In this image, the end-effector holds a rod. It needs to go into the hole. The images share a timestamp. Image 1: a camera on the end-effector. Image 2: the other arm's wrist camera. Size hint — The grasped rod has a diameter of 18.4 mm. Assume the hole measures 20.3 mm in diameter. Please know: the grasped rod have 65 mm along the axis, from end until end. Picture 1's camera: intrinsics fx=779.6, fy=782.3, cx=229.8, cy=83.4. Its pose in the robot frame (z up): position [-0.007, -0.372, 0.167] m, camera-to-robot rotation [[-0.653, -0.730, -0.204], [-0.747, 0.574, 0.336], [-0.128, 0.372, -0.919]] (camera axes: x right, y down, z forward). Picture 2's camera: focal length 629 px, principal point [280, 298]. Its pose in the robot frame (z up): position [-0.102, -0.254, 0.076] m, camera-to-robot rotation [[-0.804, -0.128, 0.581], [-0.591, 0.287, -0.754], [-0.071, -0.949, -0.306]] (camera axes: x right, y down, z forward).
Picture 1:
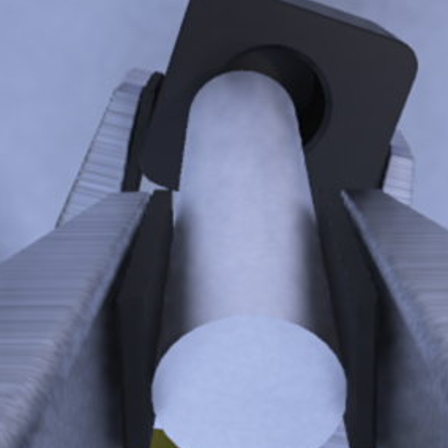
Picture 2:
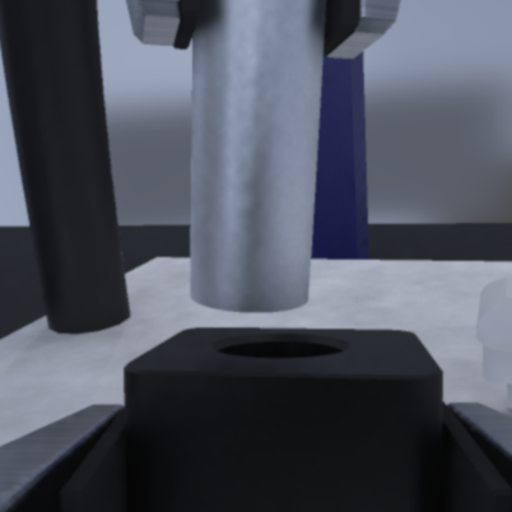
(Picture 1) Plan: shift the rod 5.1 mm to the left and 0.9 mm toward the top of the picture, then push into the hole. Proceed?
Not yet. That move goes the wrong way. Tilt the rod's back end 10 deg toward the top of the picture, pivoting on its leading end. Shift the rod 5.1 mm to the right and 0.9 mm toward the top of the picture. Then push it straight in.
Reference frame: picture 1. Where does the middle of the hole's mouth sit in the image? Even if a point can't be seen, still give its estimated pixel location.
[270, 105]
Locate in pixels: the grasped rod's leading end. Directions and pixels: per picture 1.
[242, 121]
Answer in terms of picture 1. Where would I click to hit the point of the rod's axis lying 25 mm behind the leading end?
[244, 191]
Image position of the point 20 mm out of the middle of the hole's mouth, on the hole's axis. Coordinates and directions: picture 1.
[274, 133]
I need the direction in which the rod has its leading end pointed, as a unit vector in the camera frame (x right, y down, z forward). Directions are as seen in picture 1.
[0.00, -0.35, 0.94]
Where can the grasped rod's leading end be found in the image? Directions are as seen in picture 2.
[249, 296]
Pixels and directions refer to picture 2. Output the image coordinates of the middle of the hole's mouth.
[280, 344]
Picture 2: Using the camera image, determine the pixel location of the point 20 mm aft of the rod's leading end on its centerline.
[254, 165]
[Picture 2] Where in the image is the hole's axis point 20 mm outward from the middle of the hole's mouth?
[280, 219]
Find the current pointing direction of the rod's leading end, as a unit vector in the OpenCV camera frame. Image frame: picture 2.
[-0.05, 0.96, 0.26]
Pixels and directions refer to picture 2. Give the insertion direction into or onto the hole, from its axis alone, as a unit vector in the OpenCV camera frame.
[0.00, 1.00, 0.10]
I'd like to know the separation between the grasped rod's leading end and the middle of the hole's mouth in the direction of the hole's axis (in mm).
8.0
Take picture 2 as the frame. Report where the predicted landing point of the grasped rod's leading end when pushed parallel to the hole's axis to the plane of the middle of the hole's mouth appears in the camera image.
[249, 346]
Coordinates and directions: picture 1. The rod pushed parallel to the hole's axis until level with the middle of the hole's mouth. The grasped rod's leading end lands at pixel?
[242, 110]
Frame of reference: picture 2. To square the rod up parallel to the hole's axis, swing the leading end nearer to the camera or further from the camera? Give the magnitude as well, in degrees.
9 deg nearer
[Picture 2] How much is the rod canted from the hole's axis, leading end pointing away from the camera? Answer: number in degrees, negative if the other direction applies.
9
